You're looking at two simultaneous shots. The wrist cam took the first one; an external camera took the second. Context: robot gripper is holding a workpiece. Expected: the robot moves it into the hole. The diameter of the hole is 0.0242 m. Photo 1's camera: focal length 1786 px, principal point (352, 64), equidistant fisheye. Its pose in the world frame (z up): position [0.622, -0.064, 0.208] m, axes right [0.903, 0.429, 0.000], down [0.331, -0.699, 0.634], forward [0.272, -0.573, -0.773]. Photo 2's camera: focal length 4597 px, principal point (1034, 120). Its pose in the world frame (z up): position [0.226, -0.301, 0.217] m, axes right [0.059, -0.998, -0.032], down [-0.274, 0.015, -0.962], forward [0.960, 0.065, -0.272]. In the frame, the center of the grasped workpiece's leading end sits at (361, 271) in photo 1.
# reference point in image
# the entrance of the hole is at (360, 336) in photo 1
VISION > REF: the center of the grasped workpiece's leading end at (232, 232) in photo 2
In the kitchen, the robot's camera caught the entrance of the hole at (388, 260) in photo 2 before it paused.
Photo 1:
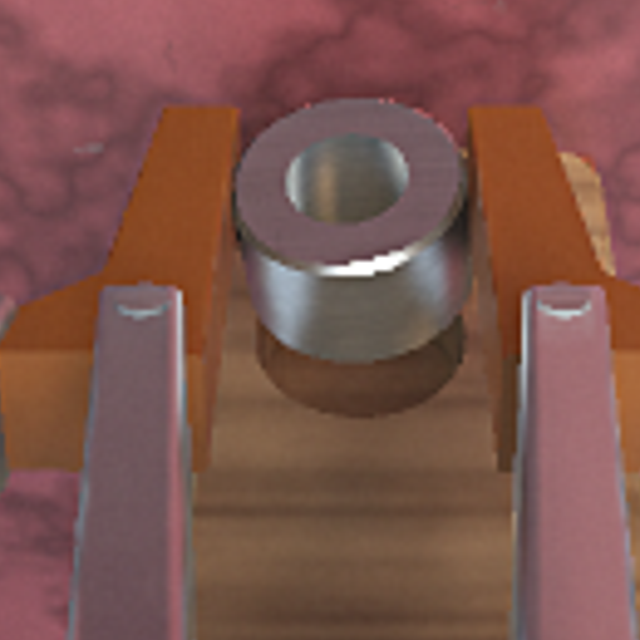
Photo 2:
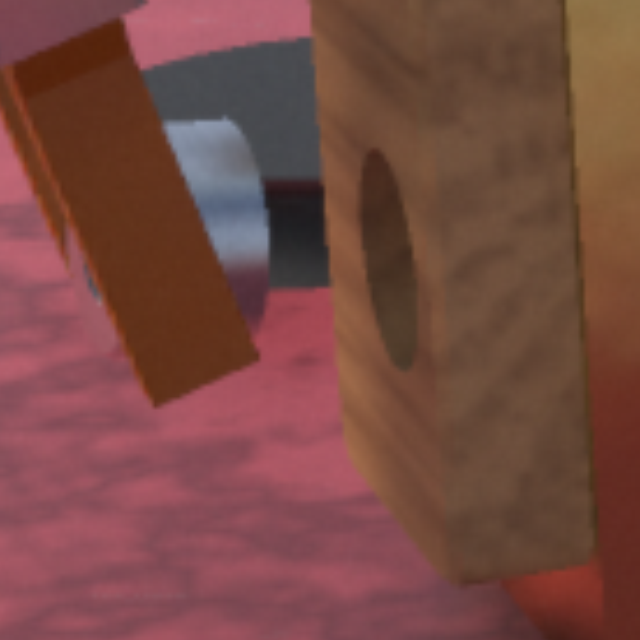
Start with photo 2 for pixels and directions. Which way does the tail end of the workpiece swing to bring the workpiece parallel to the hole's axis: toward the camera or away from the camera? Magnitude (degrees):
Away, 7°
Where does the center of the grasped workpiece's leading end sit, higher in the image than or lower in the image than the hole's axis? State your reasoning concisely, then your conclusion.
Leading end at (232, 232), hole at (388, 260)
Gap along the axis ≈ 16.3 mm
Pushed straight in, it lands at (384, 210)
Its miss has a component of 49.4 px up in the image
Scale that way ≈ 9.4 px/mm
Offset = 49.4 / 9.4 = 5.3 mm
=> Higher
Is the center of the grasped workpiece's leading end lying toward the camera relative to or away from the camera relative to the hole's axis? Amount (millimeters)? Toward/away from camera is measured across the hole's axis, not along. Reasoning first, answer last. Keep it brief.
Photo 2: leading end at (232, 232), hole at (388, 260)
Photo 1: leading end at (361, 271), hole at (360, 336)
Let g be the gap along the axis, d the offset away from photo 2's camera, and s the offset downward in photo 2
s ≈ -5.2 mm
In photo 2 it looks 15.6 mm out along the axis: 0.98 g + 0.22 d = 15.6
In photo 1 it looks 0.1 mm across the axis (right is positive): 0.95 d - 0.3 s = 0.1
Solving: g = 16.3 mm, d = -1.5 mm
=> Toward, 1.5 mm
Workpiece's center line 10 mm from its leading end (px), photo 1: (351, 208)
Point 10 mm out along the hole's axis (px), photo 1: (360, 275)
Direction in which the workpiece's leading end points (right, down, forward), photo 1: [0.10, 0.72, 0.69]
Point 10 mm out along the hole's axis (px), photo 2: (296, 273)
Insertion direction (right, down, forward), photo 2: [0.93, -0.13, 0.35]
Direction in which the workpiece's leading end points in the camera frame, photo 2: [0.88, -0.08, 0.46]
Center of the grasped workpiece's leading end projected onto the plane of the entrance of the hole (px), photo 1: (360, 372)
